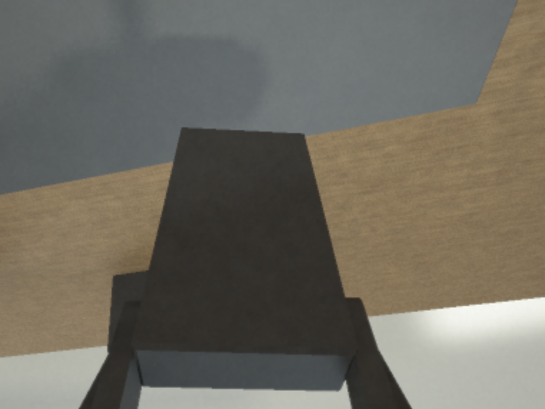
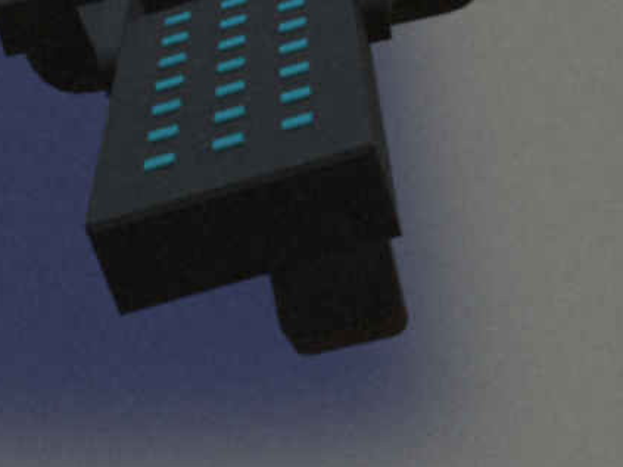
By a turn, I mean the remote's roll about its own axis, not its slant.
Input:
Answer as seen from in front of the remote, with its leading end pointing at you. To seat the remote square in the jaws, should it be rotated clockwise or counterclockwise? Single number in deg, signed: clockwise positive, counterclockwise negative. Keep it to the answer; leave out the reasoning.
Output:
4

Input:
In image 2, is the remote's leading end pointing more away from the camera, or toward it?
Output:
toward

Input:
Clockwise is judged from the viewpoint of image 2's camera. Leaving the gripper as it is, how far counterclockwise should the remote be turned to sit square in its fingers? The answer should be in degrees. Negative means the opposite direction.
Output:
-4

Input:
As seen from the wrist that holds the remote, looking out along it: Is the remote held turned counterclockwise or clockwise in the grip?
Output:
clockwise
